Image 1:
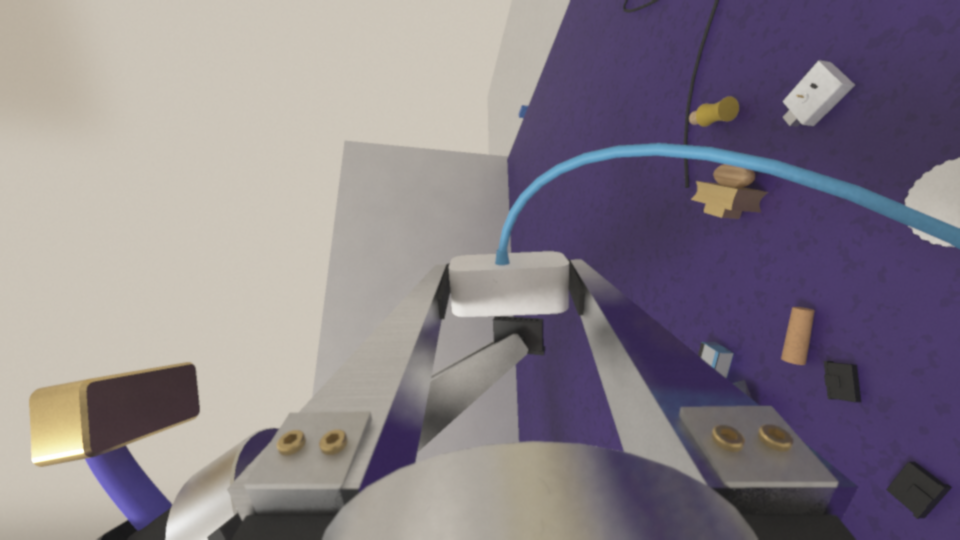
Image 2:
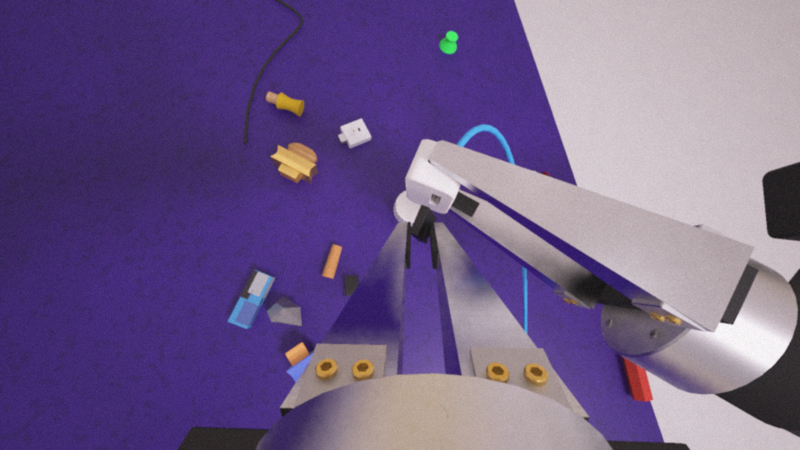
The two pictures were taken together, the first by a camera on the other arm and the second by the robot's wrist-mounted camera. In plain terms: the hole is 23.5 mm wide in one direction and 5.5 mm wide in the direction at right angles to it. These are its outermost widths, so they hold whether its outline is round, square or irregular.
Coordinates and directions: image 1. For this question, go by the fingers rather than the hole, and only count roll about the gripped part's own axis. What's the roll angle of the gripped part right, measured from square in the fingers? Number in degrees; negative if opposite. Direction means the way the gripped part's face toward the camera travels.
-14
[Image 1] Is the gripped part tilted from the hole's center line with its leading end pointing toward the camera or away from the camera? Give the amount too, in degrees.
1° toward
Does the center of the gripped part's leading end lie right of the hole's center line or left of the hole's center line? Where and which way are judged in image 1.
right
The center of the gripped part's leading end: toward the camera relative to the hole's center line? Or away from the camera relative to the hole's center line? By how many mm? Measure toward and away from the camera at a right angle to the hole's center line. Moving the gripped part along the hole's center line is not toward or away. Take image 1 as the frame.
0.7 mm away
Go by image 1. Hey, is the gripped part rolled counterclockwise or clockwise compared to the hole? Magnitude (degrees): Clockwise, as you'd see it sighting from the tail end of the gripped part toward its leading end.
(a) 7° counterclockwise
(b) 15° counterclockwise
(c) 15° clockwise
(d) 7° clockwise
b
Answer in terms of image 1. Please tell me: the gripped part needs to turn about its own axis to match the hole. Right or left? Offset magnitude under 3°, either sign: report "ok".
right
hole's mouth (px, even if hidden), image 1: (504, 308)
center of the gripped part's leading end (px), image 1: (518, 318)
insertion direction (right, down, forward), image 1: [-0.05, -0.96, -0.29]
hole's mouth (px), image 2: (434, 200)
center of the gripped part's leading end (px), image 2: (429, 211)
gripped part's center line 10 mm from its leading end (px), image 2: (422, 228)
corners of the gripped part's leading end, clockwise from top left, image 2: (421, 204), (429, 207), (437, 218), (429, 215)
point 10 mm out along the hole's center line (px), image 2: (427, 217)
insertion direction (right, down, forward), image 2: [0.39, -0.91, 0.11]
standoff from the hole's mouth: 5.7 mm
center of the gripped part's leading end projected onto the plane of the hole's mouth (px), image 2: (433, 202)
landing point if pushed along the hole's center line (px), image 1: (517, 307)
